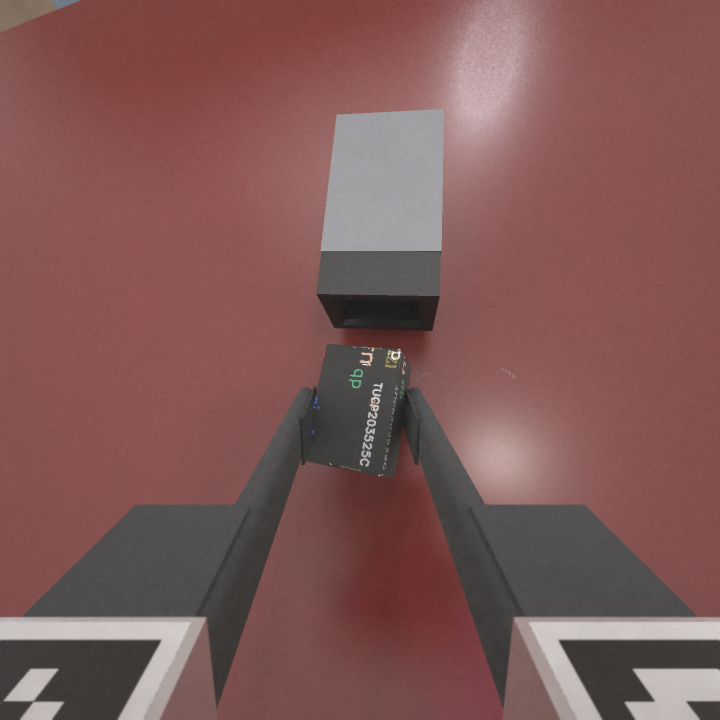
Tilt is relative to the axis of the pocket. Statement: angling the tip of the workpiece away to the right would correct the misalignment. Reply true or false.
false
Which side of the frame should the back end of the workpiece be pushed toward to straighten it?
Right
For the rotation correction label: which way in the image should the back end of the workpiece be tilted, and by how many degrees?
Right, 6°
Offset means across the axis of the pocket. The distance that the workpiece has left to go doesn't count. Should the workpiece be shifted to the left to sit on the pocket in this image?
No
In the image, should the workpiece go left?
No
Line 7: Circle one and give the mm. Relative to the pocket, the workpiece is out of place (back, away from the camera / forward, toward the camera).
Back, away from the camera, 3.4 mm
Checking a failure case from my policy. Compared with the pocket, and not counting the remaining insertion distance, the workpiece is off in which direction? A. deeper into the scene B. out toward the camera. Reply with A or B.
A
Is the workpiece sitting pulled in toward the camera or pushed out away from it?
Pushed out away from the camera, 3.4 mm.
